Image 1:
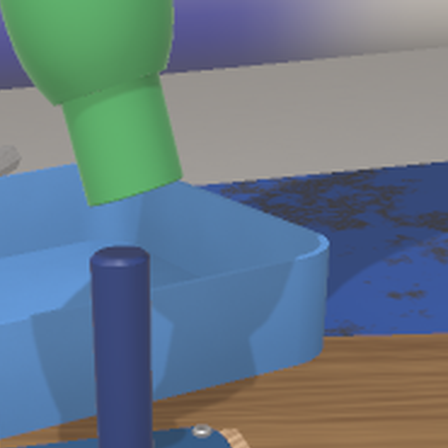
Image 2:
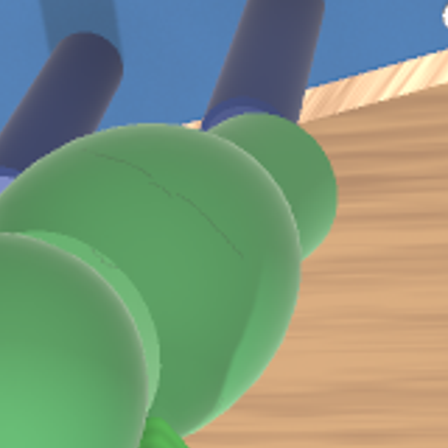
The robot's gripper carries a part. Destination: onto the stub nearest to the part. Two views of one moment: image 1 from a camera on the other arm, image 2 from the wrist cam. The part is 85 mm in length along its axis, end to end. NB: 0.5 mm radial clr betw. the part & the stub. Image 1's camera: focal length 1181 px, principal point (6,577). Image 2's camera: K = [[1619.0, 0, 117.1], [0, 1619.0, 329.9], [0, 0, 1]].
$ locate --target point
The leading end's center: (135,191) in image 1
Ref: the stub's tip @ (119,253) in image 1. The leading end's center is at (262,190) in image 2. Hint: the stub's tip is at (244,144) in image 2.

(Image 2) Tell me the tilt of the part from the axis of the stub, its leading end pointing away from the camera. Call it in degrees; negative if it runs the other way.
4
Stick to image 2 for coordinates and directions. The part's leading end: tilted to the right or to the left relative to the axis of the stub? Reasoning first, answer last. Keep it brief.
Leading end at (262,190)
50 mm back along its center line: (80,323)
If it were straight, that would be at (206,402)
The difference has a component of 143.0 px to the left
At about 10.31 px/mm, that's 143.0 / 10.31 = 13.9 mm
Its tail end leans asin(13.9 / 50) = 16° that way, so its leading end points to the right
So: right
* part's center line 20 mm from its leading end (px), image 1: (109,87)
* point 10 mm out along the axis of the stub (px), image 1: (118,203)
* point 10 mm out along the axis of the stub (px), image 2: (234,175)
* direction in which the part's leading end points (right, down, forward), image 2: [0.43, -0.33, 0.84]
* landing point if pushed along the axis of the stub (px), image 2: (272,151)
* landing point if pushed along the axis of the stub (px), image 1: (137,253)
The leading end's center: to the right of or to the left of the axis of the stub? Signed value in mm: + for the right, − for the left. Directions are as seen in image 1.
3.6
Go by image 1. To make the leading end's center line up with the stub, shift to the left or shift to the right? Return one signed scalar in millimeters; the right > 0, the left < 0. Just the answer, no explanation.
-3.6
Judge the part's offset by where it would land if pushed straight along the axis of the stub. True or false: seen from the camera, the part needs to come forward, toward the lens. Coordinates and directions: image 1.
False
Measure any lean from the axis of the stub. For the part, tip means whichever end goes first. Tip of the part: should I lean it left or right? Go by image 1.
Left.
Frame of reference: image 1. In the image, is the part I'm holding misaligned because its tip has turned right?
Yes
